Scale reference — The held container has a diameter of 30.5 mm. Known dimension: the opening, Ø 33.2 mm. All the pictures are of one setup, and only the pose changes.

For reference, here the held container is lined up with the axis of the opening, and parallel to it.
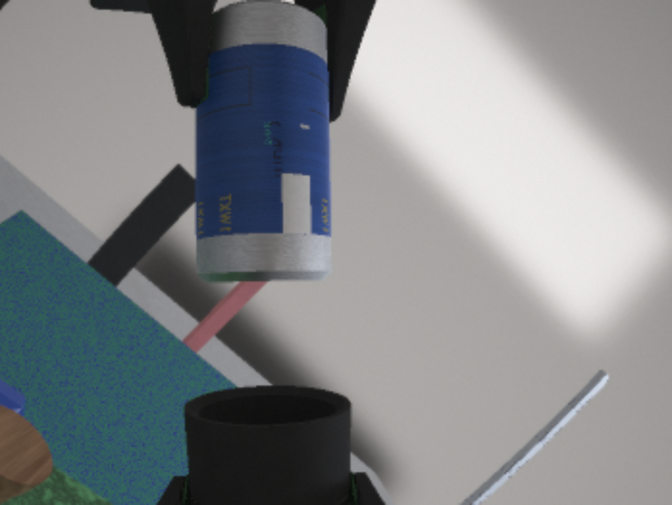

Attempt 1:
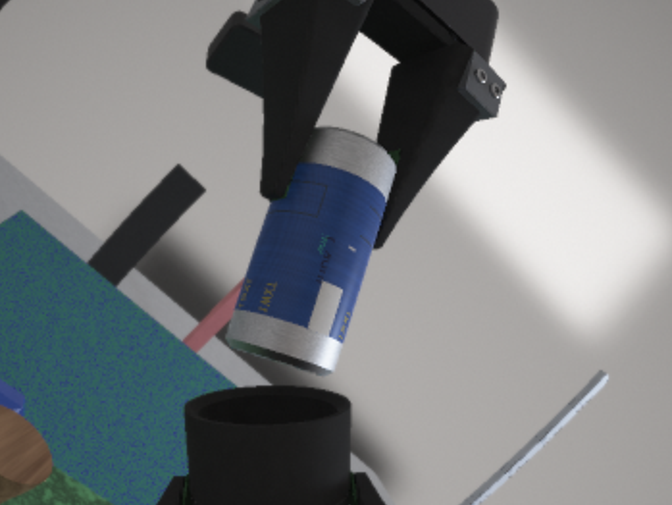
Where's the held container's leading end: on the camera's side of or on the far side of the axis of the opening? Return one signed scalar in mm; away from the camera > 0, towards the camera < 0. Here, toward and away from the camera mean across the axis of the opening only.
+18
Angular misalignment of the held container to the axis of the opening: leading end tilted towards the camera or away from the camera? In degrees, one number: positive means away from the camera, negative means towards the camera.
-10
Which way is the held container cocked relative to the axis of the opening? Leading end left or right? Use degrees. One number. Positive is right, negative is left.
-19
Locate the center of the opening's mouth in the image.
x=267, y=402

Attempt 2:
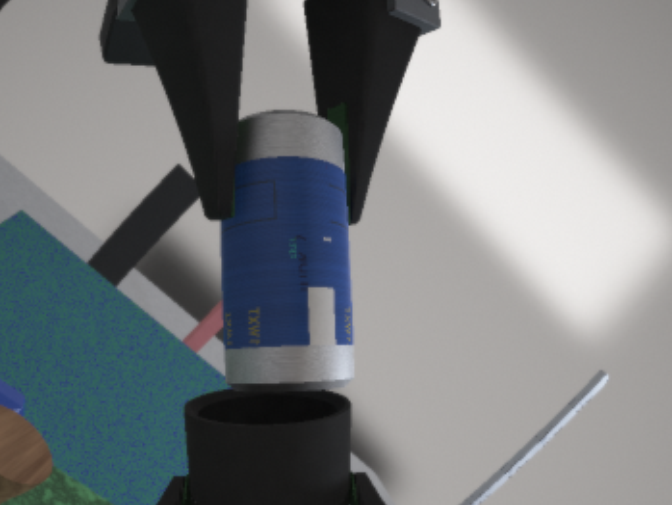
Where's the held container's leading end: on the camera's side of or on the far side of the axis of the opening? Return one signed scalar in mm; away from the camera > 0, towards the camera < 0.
+1
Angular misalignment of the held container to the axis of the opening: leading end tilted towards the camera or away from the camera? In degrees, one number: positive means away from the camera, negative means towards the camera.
-9
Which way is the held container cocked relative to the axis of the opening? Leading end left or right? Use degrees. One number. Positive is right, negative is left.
+1
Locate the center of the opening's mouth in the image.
x=267, y=402

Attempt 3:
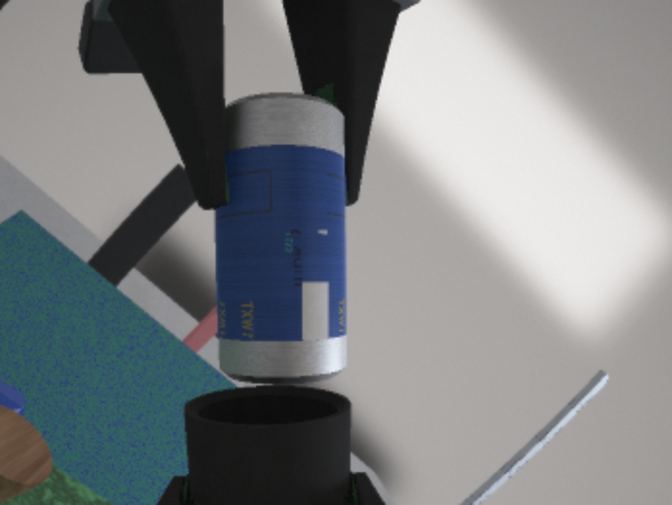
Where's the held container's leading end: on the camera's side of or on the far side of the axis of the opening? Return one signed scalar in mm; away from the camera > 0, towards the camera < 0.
+4
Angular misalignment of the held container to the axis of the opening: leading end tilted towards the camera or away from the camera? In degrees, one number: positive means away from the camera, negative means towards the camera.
0
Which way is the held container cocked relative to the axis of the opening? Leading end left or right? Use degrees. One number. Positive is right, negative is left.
0
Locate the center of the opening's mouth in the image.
x=267, y=402

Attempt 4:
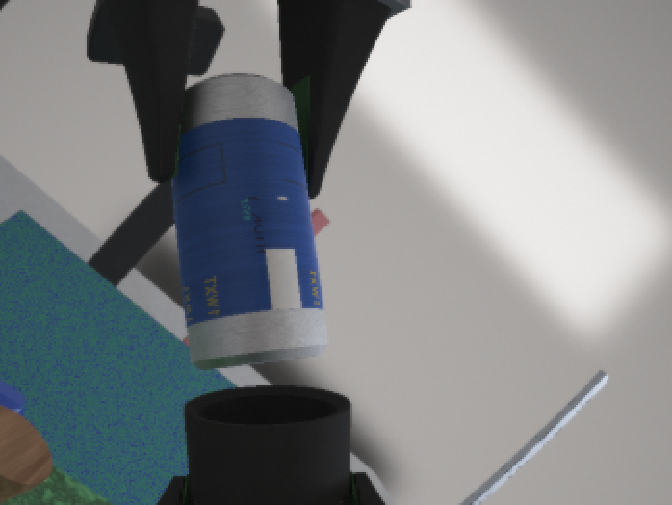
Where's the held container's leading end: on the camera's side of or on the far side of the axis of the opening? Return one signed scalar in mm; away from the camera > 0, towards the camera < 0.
-6
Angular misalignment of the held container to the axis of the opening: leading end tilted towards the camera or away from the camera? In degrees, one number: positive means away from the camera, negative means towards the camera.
-10
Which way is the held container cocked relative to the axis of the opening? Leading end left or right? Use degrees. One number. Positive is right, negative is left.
+6
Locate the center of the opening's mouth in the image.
x=267, y=402

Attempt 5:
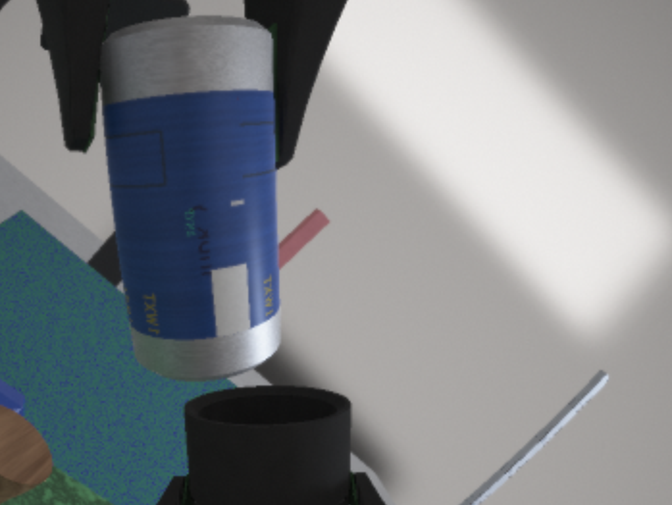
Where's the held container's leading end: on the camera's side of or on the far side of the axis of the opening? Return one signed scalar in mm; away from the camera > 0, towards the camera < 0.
-11
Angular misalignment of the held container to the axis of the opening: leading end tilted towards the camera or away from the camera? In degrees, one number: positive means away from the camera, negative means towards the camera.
+18
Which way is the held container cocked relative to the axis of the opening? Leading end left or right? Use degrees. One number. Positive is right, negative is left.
+2
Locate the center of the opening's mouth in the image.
x=267, y=402

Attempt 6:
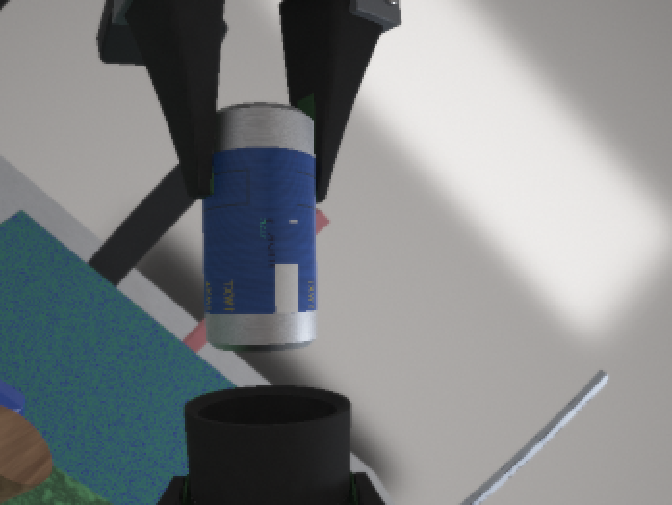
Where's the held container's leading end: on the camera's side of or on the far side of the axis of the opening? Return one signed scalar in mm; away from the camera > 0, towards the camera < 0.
+23
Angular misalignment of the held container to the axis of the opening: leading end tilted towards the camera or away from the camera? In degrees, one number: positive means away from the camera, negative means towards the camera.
0
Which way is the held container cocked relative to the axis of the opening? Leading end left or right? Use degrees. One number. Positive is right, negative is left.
0
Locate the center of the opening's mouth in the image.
x=267, y=402

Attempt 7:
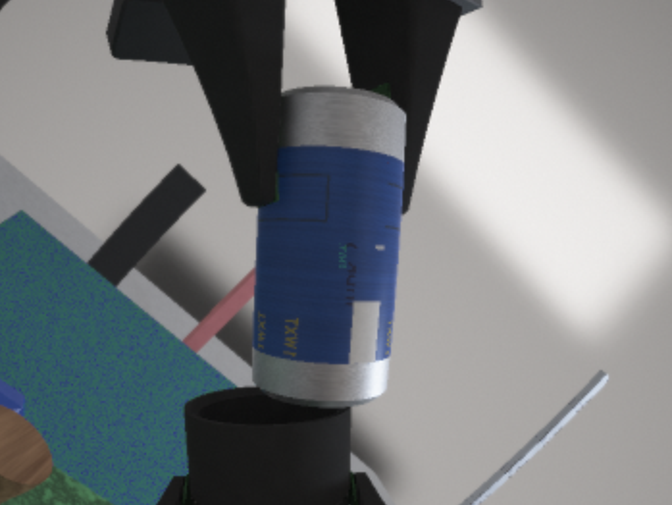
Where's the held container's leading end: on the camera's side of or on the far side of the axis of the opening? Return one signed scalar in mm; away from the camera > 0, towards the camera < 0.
-4
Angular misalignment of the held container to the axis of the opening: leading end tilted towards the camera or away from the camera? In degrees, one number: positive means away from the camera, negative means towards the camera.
+4
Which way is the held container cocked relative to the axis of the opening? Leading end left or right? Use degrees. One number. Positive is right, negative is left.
-4
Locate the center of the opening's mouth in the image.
x=267, y=402
